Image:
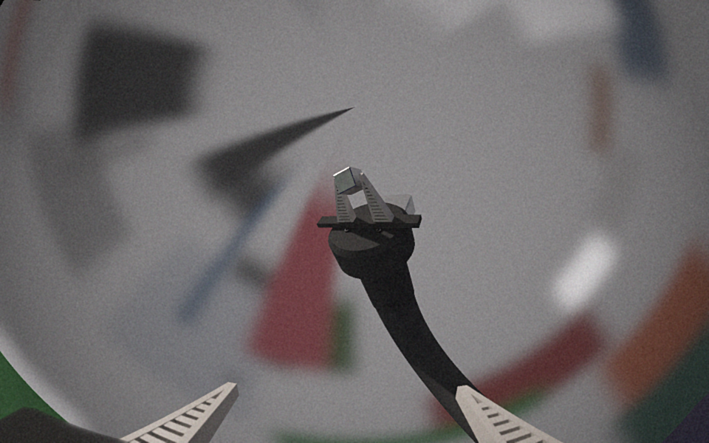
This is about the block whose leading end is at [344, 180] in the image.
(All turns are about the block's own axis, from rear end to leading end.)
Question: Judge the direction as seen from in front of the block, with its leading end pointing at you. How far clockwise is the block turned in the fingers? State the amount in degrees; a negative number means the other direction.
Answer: -19.4
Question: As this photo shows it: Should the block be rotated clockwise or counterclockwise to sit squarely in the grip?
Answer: clockwise
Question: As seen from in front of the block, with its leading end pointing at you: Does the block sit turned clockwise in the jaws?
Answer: no
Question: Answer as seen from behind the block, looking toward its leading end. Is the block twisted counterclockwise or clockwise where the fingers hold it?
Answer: clockwise
